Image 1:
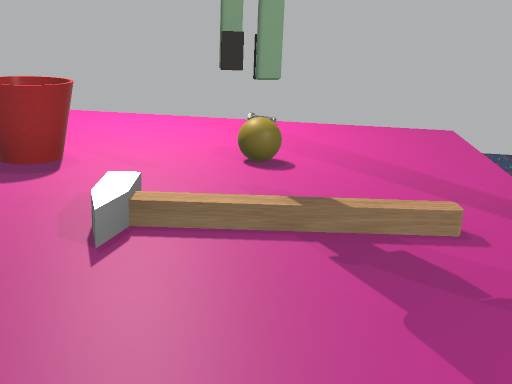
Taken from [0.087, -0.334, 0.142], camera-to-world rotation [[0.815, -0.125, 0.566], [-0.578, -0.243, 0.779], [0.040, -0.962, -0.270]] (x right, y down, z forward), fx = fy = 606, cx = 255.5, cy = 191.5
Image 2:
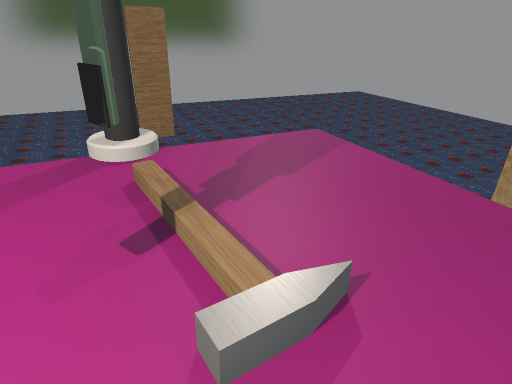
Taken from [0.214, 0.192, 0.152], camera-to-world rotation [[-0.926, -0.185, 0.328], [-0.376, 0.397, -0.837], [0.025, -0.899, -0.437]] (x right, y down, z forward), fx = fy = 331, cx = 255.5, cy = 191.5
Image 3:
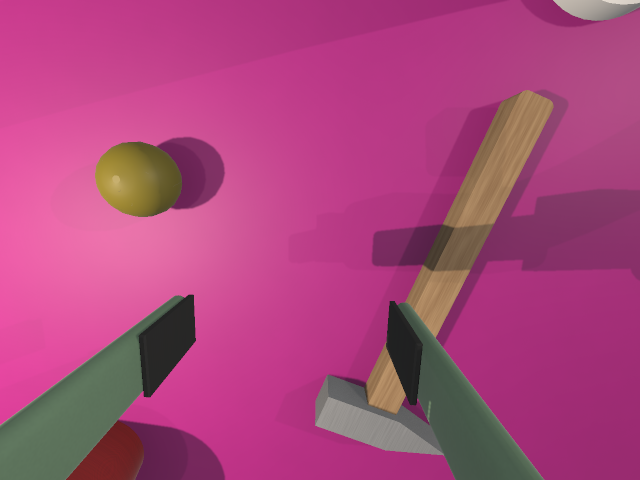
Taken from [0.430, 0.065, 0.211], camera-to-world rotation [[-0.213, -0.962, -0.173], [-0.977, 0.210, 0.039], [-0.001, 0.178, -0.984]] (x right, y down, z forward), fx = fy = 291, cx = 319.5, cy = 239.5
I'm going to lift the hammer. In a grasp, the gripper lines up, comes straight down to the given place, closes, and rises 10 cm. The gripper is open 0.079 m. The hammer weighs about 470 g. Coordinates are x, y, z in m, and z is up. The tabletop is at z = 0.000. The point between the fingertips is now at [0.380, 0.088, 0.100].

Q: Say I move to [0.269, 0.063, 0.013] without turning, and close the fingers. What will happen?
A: It's held firmly, and lifts cleanly.

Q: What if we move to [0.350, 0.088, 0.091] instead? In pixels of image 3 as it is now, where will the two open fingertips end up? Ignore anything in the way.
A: [221, 368] and [394, 373]

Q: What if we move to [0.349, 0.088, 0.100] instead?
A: [215, 383] and [399, 389]

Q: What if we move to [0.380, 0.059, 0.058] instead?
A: [277, 274] and [421, 278]

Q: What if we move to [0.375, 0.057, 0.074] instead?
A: [278, 292] and [437, 297]
